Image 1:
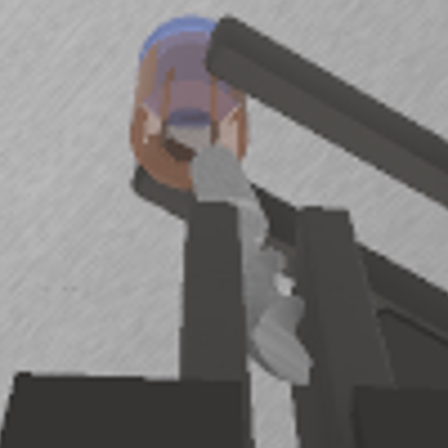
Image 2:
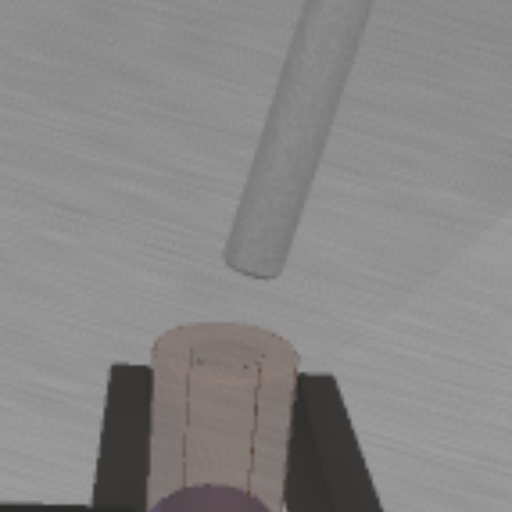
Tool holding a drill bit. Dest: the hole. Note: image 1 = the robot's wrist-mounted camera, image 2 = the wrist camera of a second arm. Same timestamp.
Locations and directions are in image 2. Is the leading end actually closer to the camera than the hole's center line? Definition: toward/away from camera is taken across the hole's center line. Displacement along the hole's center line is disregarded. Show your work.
Image 2: leading end at (250, 270), hole at (226, 349)
Image 1: leading end at (214, 168), hole at (189, 137)
Let g be the gap along the axis, d the offset away from image 2's camera, and s the offset to the right in image 2
s ≈ 2.0 mm
In image 2 it looks 8.7 mm out along the axis: 0.91 g + 0.41 d = 8.7
In image 1 it looks 3.5 mm across the axis (right is positive): -0.85 d + 0.53 s = 3.5
Solving: g = 10.9 mm, d = -2.9 mm
Answer: Yes

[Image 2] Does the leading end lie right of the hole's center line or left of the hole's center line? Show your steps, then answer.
Leading end at (250, 270), hole at (226, 349)
Gap along the axis ≈ 10.8 mm
Pushed straight in, it lands at (243, 361)
Its miss has a component of 17.7 px right
Scale that way ≈ 8.9 px/mm
Offset = 17.7 / 8.9 = 2.0 mm
Answer: Right

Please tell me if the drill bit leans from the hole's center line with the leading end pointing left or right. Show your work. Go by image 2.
Leading end at (250, 270)
20 mm back along its center line: (309, 90)
If it were straight, that would be at (265, 84)
The difference has a component of 45.1 px right
At about 9.84 px/mm, that's 45.1 / 9.84 = 4.6 mm
Its rear end leans asin(4.6 / 20) = 13° that way, so its leading end points left
Answer: Left

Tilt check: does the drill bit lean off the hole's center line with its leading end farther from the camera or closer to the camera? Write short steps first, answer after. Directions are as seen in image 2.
If it were straight, the drill bit would be seen about 70° from end-on
It's seen about 75° from end-on
Its rear end leans 75 - 70 = 5° farther from the camera, so its leading end points closer to the camera
Answer: Closer

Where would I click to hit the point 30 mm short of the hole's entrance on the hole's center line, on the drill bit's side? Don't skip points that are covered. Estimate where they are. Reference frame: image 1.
(186, 233)

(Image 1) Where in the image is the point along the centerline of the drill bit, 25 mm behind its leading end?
(229, 207)

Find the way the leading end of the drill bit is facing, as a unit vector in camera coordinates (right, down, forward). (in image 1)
[-0.11, -0.19, 0.98]

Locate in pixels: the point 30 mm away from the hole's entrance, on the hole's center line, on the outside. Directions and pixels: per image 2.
(245, 84)

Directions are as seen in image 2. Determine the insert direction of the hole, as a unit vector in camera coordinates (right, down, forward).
[-0.08, 0.91, 0.41]

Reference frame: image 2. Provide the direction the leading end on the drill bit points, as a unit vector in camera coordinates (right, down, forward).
[-0.31, 0.90, 0.32]

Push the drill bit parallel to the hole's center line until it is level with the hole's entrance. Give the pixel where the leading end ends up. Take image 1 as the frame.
(214, 137)
